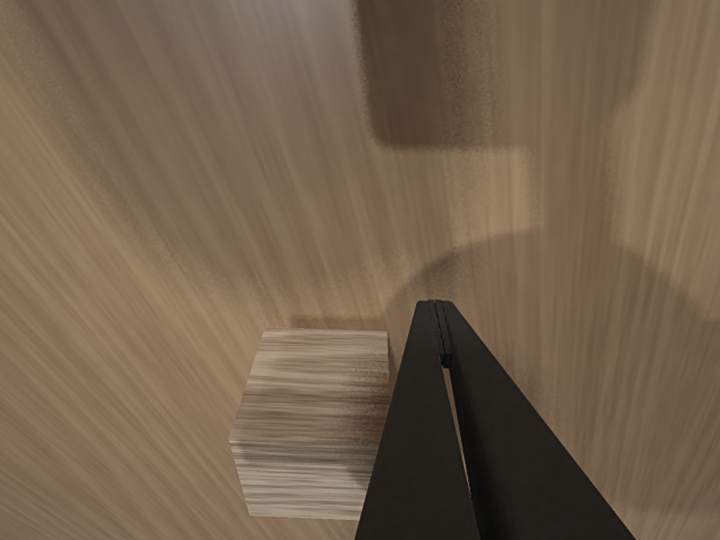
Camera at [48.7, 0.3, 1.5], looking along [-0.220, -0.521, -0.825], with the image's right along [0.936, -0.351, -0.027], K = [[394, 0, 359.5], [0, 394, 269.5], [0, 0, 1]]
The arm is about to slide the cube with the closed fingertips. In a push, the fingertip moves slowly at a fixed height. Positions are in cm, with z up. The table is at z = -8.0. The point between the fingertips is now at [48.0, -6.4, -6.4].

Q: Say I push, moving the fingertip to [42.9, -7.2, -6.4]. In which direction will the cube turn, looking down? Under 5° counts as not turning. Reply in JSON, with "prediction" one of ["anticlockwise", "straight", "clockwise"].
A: {"prediction": "anticlockwise"}

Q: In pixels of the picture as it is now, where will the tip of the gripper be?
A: [272, 370]

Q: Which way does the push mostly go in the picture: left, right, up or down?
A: left

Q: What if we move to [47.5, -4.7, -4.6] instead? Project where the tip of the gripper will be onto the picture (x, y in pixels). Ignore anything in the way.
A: [397, 308]

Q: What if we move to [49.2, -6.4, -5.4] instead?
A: [489, 322]

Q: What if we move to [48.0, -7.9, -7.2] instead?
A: [442, 326]

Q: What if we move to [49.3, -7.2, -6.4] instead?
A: [489, 314]
